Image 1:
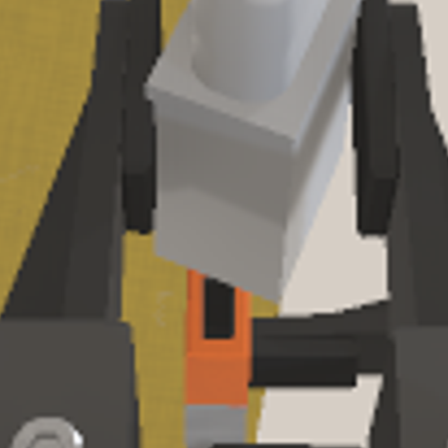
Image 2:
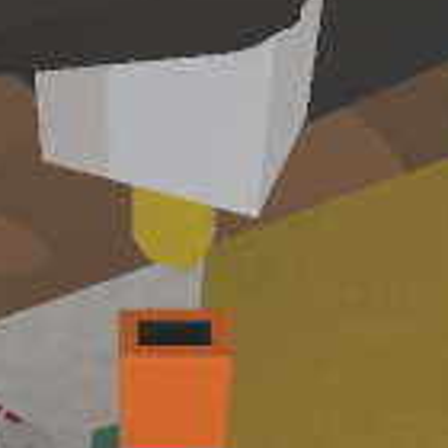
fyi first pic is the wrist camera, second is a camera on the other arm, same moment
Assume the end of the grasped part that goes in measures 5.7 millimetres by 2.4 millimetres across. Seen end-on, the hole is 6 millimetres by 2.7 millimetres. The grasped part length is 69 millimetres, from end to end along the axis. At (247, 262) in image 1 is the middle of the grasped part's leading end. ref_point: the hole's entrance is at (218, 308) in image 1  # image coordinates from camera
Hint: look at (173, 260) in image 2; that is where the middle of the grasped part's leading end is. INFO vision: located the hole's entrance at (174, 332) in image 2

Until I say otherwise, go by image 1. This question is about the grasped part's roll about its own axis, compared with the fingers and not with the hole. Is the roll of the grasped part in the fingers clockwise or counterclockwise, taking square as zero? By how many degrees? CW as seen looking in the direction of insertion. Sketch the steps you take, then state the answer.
Across its tip, its midline runs from (240, 259) to (254, 264)
Square in the fingers, that would run from (240, 262) to (254, 262)
So it's rolled about 22° clockwise
=> 22 degrees clockwise
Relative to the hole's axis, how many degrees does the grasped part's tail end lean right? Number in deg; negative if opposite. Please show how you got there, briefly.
Tip at (247, 262)
30 mm back along its center line: (257, 89)
If it were straight, that would be at (257, 89)
The difference has a component of 0.5 px left
At about 13.03 px/mm, that's 0.5 / 13.03 = 0.0 mm
Its tail end leans asin(0.0 / 30) = 0° that way
=> 0
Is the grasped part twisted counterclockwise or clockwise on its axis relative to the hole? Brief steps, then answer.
Across its tip, its midline runs from (240, 259) to (254, 264)
Matched to the hole, that would run from (240, 262) to (254, 262)
So it's rolled about 22° clockwise
=> Clockwise
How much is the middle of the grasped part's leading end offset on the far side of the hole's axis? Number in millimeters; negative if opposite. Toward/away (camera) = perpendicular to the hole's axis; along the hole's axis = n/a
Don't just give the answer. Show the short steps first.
Image 1: tip at (247, 262), hole at (218, 308)
Image 2: tip at (173, 260), hole at (174, 332)
Let g be the gap along the axis, d the offset away from image 1's camera, and s the offset to the right in image 1
s ≈ 2.6 mm
In image 1 it looks 4.1 mm out along the axis: 0.4 g + 0.92 d - 0.02 s = 4.1
In image 2 it looks 5.5 mm out along the axis: 0.67 g + 0.01 d - 0.74 s = 5.5
Solving: g = 11.1 mm, d = -0.3 mm
=> -0.3
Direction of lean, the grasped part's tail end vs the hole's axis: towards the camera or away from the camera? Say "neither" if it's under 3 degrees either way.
neither
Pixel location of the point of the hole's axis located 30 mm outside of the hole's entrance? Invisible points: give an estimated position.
(222, 156)
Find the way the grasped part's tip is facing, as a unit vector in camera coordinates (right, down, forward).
[-0.01, 0.64, 0.77]
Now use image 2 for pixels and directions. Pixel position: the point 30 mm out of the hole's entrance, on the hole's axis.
(184, 26)
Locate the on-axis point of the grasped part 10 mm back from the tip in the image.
(176, 158)
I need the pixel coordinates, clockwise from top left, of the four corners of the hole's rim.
(139, 321), (208, 320), (209, 343), (139, 344)
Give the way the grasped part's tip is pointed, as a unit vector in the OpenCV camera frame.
[-0.01, 0.64, 0.77]
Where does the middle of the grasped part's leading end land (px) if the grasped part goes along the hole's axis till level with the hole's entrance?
(170, 354)
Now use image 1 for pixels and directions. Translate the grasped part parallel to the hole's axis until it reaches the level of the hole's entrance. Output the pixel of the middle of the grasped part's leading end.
(244, 312)
